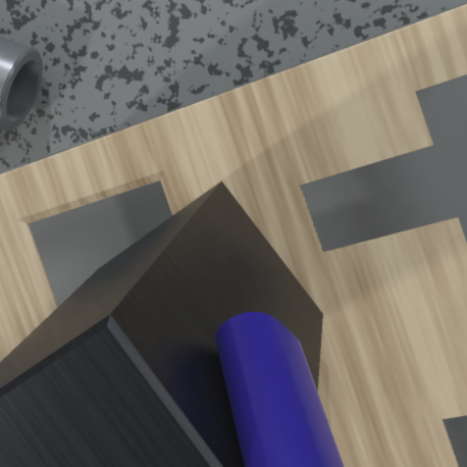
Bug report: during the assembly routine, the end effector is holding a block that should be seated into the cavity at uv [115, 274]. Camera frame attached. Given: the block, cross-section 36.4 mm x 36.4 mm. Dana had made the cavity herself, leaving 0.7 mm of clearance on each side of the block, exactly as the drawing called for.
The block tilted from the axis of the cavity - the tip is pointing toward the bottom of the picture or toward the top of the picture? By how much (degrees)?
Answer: 1° up

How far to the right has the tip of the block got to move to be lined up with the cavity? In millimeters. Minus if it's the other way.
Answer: -24.3

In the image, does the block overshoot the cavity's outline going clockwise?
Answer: No.

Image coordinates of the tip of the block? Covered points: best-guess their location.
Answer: [206, 288]

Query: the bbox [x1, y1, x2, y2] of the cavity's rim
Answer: [25, 180, 211, 360]

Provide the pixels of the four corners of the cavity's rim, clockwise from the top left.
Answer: [25, 224], [159, 180], [211, 328], [74, 360]

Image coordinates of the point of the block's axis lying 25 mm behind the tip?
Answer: [185, 326]

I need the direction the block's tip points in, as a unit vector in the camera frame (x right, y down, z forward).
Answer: [0.34, -0.19, 0.92]

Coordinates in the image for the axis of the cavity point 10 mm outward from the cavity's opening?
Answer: [102, 285]

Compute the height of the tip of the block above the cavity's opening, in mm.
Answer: 7.0

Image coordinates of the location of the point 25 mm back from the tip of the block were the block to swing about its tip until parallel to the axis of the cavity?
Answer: [182, 323]

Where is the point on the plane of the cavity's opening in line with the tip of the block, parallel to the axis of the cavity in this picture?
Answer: [212, 280]
